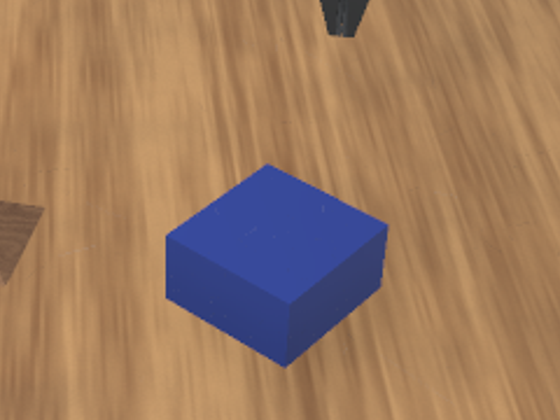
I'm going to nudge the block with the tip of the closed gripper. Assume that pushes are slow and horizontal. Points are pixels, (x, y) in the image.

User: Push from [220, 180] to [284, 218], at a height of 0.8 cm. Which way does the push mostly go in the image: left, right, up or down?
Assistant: right

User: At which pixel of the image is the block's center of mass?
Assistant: [275, 261]

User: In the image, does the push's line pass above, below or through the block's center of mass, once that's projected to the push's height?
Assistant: Above it

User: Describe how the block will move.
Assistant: It slides, and turns clockwise by about 15° (seen from above).
